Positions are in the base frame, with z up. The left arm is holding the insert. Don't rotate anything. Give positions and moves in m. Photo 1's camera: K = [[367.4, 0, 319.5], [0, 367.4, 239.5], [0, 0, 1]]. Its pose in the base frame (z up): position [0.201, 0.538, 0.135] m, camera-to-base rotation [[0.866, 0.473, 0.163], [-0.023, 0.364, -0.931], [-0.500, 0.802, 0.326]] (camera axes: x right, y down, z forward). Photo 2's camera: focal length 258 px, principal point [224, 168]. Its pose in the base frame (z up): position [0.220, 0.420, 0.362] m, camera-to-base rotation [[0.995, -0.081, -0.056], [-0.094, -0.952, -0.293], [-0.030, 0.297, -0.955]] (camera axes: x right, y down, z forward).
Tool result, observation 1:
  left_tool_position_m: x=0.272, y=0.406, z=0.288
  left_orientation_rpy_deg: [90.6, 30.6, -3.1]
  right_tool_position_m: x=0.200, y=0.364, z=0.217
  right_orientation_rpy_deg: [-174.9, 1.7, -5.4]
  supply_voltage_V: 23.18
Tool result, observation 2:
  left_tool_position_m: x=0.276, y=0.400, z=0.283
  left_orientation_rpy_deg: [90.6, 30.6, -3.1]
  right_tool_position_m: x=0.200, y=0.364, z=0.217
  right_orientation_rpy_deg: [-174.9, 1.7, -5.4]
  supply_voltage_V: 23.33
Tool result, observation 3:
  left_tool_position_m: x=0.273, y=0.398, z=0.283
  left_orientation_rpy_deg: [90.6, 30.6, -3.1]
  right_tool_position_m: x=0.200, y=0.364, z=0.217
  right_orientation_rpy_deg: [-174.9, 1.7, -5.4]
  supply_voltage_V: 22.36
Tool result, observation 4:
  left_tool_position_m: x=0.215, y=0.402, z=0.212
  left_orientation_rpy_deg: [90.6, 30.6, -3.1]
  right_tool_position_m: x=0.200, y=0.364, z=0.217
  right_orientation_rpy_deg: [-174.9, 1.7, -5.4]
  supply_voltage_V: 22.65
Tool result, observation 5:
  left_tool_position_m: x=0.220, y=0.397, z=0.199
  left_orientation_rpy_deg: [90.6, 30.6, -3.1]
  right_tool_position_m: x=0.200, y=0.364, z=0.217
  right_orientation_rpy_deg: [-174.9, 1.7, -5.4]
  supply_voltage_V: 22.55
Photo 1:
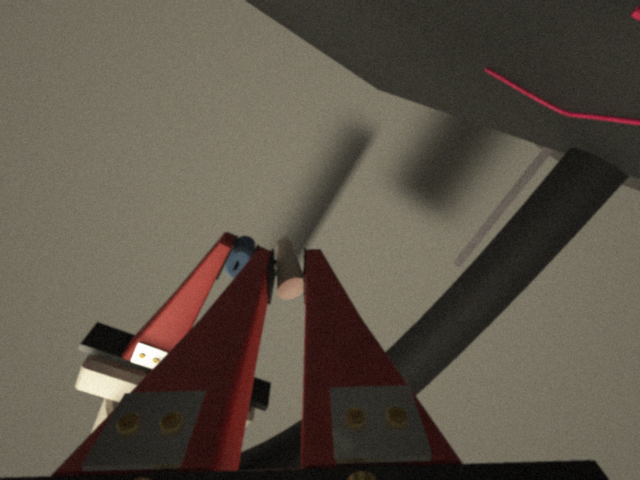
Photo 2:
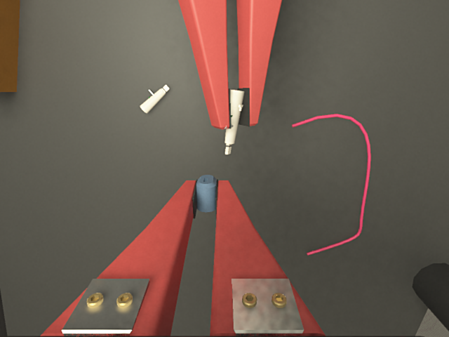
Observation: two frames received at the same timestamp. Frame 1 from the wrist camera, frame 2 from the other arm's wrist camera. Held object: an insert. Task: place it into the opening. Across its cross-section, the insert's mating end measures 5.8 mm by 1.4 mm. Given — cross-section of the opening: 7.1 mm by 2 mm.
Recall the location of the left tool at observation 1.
x=0.272, y=0.406, z=0.288
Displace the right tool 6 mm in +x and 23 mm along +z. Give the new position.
x=0.206, y=0.364, z=0.240
